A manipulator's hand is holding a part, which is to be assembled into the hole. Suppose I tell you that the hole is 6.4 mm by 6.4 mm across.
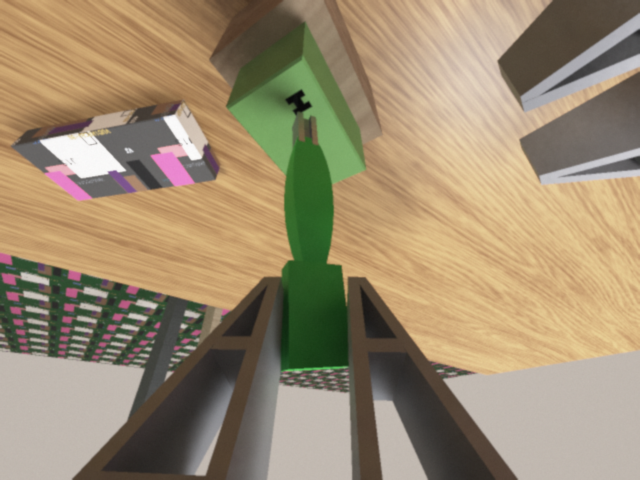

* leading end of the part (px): (303, 121)
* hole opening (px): (298, 103)
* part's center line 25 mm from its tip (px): (307, 182)
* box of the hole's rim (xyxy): [285, 90, 311, 114]
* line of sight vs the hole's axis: 27°
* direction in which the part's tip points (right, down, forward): [-0.06, -0.89, 0.45]
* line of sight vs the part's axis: 40°
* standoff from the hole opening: 6.2 mm
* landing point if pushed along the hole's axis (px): (304, 111)

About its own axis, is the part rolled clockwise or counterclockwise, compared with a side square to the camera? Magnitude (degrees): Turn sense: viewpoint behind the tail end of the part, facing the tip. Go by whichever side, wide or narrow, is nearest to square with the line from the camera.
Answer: clockwise, 22°

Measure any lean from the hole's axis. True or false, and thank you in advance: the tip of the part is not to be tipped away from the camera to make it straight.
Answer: False

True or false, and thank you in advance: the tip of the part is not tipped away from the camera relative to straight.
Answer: True

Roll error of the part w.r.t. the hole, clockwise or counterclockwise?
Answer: counterclockwise

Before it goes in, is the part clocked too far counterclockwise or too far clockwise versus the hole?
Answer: counterclockwise

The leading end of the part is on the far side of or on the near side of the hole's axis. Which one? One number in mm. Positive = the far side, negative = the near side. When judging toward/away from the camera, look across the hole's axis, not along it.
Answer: 2.6

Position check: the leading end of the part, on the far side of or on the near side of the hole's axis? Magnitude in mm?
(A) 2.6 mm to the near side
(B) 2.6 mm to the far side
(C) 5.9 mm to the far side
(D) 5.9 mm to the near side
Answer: B

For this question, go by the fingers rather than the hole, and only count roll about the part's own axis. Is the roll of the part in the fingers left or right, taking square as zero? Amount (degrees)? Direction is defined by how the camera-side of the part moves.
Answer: right, 25°

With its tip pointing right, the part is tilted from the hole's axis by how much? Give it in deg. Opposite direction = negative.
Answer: -4

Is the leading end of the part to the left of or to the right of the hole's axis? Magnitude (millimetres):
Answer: right, 2.1 mm

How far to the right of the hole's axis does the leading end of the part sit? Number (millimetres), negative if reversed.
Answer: 2.1
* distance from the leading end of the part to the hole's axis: 3.3 mm
